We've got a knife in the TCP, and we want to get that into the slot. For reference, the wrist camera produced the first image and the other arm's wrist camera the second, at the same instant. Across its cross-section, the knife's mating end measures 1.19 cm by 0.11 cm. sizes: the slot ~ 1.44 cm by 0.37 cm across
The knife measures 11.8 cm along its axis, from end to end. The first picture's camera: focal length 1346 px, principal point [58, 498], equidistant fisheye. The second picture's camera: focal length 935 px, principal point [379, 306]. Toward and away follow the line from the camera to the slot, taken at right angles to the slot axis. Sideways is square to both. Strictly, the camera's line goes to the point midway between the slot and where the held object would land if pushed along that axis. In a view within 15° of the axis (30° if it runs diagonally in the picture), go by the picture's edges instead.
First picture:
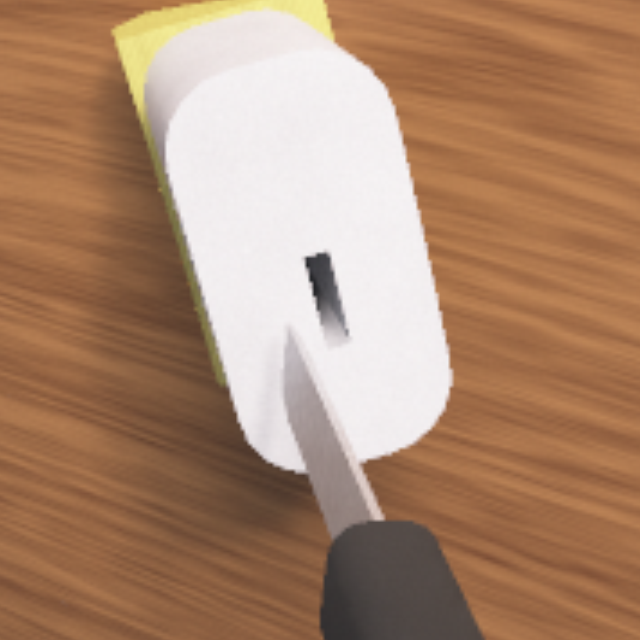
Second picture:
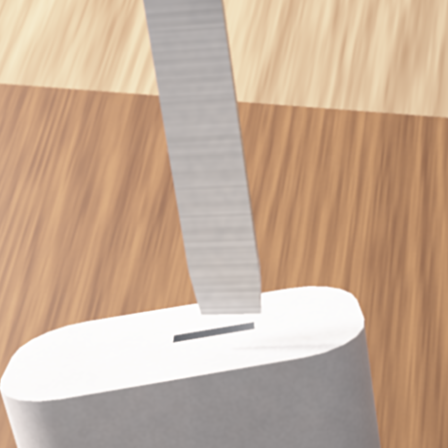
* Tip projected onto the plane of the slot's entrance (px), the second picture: [237, 346]
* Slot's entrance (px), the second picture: [214, 332]
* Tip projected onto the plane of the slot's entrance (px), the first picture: [279, 342]
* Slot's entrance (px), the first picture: [328, 301]
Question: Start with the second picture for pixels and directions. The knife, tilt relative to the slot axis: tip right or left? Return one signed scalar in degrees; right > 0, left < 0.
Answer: -2
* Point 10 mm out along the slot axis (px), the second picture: [203, 279]
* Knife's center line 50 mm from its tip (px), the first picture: [362, 546]
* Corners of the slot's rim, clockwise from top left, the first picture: [303, 257], [328, 250], [351, 343], [326, 350]
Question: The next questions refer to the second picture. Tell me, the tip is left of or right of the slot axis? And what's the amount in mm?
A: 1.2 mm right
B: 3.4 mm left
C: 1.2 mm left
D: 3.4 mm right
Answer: D
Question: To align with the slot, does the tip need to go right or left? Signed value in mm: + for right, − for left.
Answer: -3.4
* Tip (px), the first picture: [286, 357]
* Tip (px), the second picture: [231, 314]
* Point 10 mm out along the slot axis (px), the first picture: [342, 325]
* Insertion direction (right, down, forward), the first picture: [-0.01, -0.46, 0.89]
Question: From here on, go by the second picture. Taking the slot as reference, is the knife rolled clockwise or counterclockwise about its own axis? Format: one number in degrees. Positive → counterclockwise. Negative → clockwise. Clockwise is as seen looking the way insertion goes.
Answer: -18
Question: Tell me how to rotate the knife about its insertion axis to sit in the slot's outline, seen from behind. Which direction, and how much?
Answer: Counterclockwise, 18 degrees
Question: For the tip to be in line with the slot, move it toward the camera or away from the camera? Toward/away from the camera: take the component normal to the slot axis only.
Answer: Away
